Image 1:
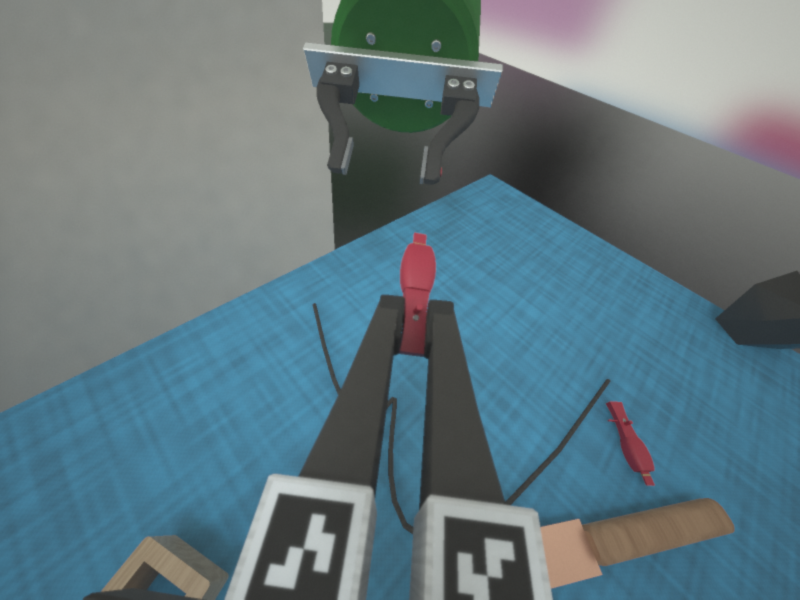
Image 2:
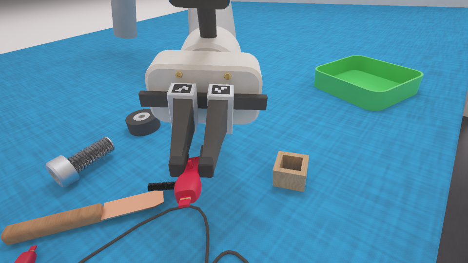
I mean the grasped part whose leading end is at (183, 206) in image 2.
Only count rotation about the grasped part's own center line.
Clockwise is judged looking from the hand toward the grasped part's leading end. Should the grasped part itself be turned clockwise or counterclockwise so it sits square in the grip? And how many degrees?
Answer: Counterclockwise, 11°
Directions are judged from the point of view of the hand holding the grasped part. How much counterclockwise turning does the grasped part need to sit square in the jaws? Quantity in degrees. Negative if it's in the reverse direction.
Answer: 11
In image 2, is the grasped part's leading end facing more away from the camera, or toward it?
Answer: Toward
